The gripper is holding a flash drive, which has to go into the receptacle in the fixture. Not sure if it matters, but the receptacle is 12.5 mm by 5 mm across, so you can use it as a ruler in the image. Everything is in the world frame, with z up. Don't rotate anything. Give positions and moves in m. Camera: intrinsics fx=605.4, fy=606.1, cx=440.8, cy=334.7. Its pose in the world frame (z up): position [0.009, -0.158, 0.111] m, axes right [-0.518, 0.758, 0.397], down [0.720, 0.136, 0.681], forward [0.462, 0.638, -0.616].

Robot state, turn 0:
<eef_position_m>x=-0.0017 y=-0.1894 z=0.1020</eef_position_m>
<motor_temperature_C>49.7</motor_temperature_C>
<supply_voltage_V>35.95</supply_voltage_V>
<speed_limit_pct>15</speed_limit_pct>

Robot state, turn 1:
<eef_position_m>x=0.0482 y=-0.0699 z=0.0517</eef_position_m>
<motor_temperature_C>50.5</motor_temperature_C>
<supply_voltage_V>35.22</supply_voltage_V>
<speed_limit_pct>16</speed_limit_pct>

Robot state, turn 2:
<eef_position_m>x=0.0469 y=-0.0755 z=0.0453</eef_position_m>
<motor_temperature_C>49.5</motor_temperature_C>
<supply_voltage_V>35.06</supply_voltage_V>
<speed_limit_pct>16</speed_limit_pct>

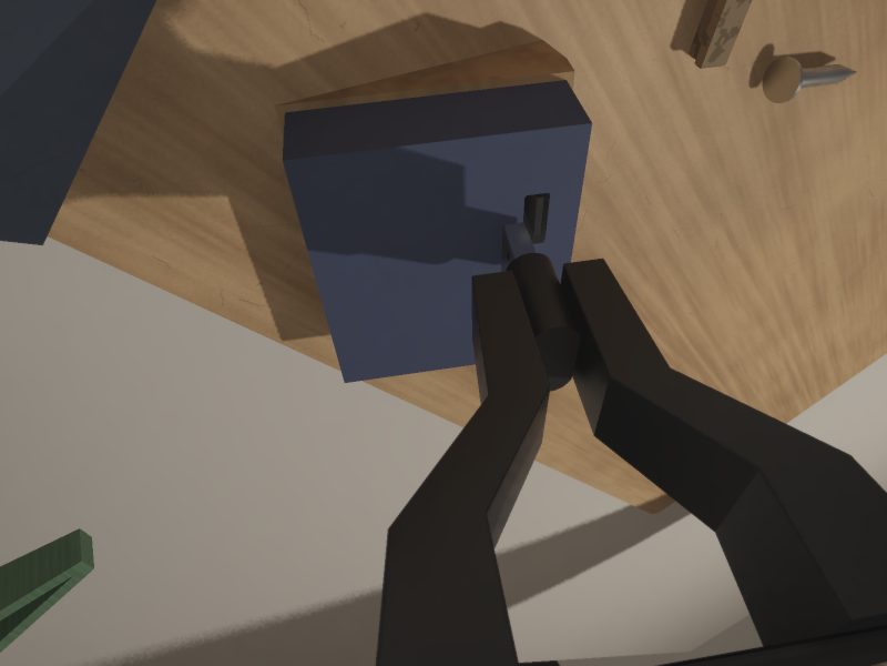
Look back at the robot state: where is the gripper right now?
x=0.0469 y=-0.0755 z=0.0453

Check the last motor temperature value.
49.5 C

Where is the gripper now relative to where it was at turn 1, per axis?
x=-0.0013 y=-0.0056 z=-0.0064
